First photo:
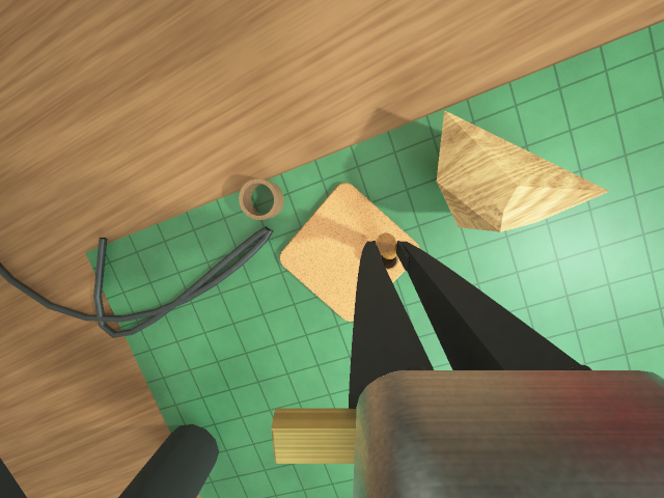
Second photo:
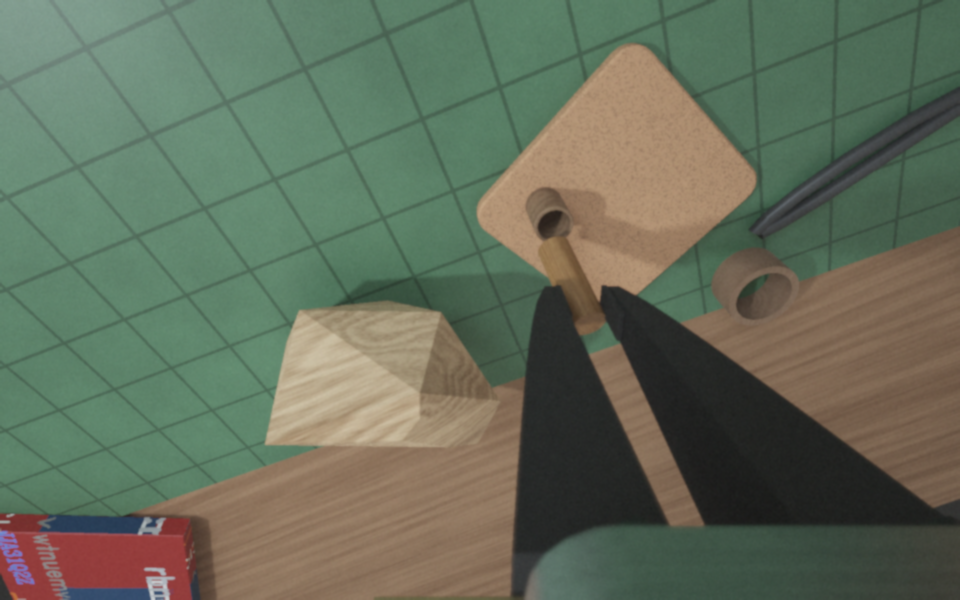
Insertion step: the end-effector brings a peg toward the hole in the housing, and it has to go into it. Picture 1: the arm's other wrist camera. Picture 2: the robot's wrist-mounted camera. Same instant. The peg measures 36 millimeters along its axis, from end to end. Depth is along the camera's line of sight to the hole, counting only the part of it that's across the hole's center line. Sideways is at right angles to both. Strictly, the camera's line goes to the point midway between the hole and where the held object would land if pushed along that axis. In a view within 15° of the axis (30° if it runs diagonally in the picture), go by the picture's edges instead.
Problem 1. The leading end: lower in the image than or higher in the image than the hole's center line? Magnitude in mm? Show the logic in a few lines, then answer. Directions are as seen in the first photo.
Leading end at (389,251), hole at (388,260)
Gap along the axis ≈ 3.4 mm
Pushed straight in, it lands at (389,250)
Its miss has a component of 10.1 px up in the image
Scale that way ≈ 1.34 px/mm
Offset = 10.1 / 1.34 = 7.5 mm
So: higher, 7.5 mm
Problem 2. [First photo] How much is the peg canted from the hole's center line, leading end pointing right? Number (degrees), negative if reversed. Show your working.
Leading end at (389,251)
30 mm back along its center line: (386,244)
If it were straight, that would be at (393,259)
The difference has a component of 7.3 px left
At about 1.63 px/mm, that's 7.3 / 1.63 = 4.5 mm
Its tail end leans asin(4.5 / 30) = 9° that way, so its leading end points right
So: 9
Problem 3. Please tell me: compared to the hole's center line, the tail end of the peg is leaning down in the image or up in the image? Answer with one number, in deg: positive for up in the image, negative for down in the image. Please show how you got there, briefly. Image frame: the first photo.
Leading end at (389,251)
30 mm back along its center line: (386,244)
If it were straight, that would be at (393,259)
The difference has a component of 14.3 px up in the image
At about 1.59 px/mm, that's 14.3 / 1.59 = 9.0 mm
Its tail end leans asin(9.0 / 30) = 17° that way, so its leading end points down in the image
So: 17
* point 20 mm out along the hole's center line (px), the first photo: (390,266)
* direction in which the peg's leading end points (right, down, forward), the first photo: [0.25, 0.14, 0.96]
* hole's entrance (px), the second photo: (554,225)
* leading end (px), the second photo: (553,248)
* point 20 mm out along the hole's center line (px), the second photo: (567,251)
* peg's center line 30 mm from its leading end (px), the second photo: (582,310)
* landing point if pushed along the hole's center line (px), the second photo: (551,243)
